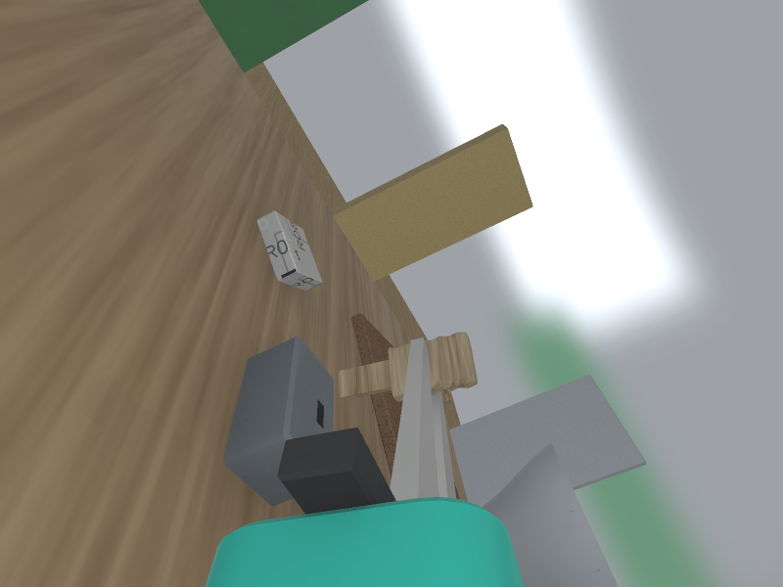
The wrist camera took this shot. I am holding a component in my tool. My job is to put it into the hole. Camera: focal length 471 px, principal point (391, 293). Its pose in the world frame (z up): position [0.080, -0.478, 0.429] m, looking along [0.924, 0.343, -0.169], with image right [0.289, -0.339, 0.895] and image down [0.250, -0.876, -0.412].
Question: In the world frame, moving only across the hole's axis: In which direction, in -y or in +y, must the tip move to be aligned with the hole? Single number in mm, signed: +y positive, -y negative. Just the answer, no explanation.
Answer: -5.4
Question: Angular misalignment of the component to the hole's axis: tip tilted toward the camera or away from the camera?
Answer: away
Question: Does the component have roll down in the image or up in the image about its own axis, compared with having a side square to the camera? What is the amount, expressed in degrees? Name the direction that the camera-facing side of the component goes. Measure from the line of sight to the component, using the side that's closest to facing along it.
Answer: up, 21 degrees
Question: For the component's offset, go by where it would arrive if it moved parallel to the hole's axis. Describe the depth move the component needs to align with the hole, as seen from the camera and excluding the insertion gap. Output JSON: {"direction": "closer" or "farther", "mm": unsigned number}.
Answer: {"direction": "farther", "mm": 3.3}
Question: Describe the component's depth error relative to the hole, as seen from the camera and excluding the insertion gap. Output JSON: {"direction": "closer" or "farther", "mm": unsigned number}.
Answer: {"direction": "closer", "mm": 3.3}
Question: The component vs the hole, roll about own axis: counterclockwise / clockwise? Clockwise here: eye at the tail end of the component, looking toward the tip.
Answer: counterclockwise
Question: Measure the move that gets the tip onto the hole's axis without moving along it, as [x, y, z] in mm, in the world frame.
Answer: [4.4, -5.4, 0.0]
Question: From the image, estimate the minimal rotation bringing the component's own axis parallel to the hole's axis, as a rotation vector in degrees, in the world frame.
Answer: [-11, 2, 0]
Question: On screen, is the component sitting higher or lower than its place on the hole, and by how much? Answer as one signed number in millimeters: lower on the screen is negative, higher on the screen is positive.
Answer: +6.1 mm
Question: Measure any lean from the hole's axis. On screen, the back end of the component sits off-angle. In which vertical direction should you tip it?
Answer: Up
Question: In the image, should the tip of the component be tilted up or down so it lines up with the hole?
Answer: down
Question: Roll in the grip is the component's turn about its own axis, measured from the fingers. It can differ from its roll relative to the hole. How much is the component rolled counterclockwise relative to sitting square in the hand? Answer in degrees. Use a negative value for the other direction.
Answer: +25
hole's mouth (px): (320, 413)
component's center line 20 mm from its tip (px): (395, 374)
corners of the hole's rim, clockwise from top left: (318, 399), (323, 406), (323, 428), (316, 421)
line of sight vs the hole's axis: 67 degrees
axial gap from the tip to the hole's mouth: 12.1 mm
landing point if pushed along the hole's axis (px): (310, 398)
